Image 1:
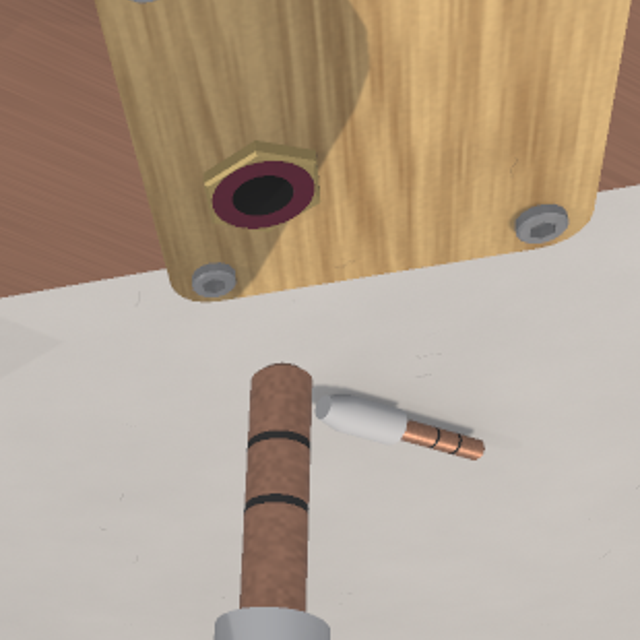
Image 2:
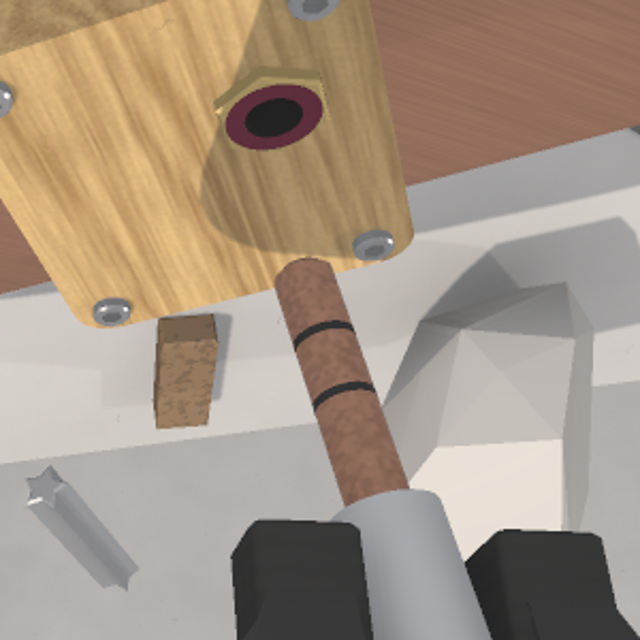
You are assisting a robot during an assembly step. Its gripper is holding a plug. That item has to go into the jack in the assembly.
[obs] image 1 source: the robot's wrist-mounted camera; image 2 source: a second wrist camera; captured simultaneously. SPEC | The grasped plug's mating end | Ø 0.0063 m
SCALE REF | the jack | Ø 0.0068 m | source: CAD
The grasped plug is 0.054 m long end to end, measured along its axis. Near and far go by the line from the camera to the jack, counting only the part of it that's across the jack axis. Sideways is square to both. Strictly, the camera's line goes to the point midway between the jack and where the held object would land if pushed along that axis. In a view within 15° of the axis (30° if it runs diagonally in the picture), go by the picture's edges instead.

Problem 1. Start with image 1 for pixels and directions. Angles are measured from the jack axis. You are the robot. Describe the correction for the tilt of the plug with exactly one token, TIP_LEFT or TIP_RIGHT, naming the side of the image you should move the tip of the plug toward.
TIP_LEFT
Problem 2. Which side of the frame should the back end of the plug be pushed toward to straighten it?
Right
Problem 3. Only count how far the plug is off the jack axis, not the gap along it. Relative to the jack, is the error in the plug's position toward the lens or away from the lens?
Away from the lens
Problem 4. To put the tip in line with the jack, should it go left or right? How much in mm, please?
0 mm
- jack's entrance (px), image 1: [262, 195]
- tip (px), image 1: [281, 374]
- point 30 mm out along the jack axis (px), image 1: [281, 414]
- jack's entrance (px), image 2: [273, 118]
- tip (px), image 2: [300, 270]
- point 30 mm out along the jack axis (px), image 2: [317, 332]
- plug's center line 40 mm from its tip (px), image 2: [415, 613]
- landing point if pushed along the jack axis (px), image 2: [267, 106]
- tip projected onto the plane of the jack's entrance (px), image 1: [267, 208]
